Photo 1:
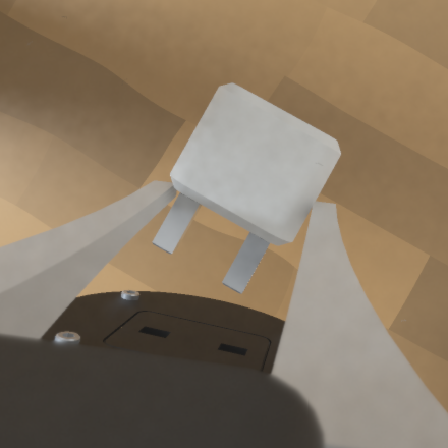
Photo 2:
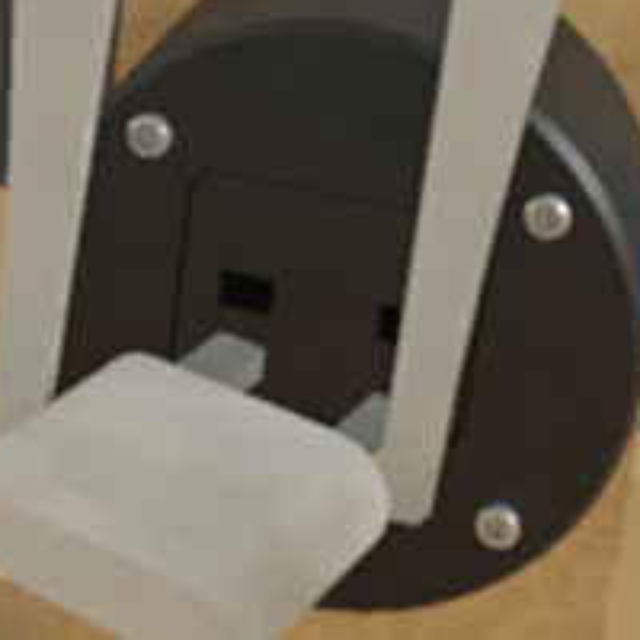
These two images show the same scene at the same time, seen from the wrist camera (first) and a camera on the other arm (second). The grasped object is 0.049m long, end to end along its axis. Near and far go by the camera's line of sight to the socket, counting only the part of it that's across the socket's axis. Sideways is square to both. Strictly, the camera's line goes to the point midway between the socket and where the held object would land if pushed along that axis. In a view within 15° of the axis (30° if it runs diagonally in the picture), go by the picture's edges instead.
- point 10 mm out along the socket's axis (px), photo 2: [309, 343]
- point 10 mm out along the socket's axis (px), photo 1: [201, 304]
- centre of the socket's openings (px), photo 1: [193, 340]
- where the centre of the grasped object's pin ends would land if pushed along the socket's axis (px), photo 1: [182, 338]
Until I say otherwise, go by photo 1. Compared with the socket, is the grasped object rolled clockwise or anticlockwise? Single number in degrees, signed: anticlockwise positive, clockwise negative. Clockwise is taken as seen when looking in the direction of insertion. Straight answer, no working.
0
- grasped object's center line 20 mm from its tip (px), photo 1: [233, 204]
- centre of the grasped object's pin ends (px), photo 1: [197, 268]
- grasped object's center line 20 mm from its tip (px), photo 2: [234, 453]
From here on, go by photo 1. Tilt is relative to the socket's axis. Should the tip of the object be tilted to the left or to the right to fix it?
The tip should be tilted to the right.
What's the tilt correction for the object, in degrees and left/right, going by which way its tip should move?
17° right
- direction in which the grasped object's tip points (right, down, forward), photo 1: [-0.48, 0.87, -0.04]
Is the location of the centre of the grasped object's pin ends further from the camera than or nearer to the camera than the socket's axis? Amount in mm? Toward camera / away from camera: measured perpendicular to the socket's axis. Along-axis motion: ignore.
1 mm further
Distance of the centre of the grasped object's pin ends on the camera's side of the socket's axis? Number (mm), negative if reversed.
-1
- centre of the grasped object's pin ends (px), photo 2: [318, 384]
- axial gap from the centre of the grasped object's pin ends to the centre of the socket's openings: 19 mm
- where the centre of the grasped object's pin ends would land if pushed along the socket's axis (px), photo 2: [349, 314]
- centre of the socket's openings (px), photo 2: [325, 309]
